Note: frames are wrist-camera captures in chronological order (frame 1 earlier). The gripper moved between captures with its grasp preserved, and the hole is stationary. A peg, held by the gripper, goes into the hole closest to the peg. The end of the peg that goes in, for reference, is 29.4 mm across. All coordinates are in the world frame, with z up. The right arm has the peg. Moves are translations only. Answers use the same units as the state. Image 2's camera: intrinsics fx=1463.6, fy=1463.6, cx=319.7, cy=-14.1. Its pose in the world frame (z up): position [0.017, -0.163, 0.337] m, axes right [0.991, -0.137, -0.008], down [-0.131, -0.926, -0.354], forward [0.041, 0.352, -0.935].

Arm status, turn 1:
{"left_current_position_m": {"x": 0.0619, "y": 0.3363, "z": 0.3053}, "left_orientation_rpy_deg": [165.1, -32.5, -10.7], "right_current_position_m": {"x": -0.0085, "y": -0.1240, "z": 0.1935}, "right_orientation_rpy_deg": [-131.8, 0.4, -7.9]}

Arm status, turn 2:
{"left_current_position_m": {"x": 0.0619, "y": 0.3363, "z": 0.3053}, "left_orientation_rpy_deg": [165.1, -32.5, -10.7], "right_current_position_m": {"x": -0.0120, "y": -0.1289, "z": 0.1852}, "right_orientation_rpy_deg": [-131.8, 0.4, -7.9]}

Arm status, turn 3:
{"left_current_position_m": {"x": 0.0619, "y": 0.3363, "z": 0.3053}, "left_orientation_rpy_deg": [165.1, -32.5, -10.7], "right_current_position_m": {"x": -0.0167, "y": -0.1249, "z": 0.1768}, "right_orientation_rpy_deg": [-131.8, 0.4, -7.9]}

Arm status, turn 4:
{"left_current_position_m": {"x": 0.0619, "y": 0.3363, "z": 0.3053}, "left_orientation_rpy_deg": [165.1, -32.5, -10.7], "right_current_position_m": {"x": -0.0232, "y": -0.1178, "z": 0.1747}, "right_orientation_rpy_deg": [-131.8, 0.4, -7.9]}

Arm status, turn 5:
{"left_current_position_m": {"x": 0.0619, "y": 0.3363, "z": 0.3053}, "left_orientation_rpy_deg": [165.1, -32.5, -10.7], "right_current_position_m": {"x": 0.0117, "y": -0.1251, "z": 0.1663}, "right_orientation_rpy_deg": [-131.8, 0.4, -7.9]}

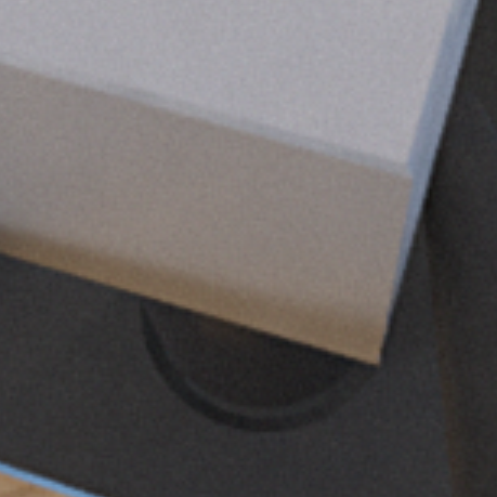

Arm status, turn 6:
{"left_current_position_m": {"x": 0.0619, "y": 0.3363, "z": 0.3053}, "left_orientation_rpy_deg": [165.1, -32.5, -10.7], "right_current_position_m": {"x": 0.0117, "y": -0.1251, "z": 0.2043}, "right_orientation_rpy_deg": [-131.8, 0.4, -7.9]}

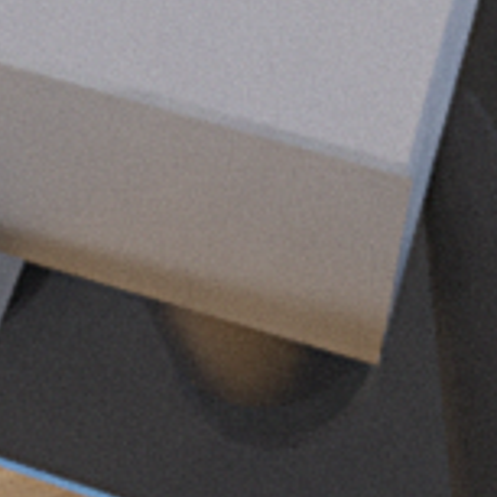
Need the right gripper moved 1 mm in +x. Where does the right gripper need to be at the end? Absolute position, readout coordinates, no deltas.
{"x": 0.0127, "y": -0.1251, "z": 0.2043}
